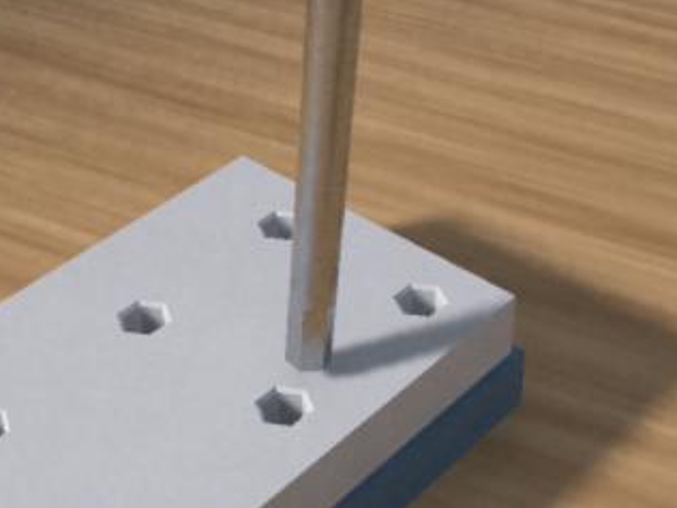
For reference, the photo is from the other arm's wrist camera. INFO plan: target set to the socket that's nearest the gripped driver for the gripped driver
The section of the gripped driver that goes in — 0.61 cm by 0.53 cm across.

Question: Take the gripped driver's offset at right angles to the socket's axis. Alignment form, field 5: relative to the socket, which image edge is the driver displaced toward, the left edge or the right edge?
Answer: Right edge

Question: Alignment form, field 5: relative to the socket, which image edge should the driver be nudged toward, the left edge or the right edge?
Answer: Left edge

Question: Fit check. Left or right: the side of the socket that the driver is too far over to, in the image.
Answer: Right

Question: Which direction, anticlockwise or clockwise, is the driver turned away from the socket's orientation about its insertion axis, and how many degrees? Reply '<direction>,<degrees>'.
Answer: anticlockwise,20

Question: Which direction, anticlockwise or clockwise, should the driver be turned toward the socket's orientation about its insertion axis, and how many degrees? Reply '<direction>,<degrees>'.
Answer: clockwise,20

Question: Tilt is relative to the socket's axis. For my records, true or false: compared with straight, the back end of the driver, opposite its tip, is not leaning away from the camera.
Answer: False

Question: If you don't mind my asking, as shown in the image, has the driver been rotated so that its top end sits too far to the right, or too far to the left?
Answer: Its top end sits 7° too far to the right.

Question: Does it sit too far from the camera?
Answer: Yes.

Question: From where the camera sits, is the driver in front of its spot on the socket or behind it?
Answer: behind

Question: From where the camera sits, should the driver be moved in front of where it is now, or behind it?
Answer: in front
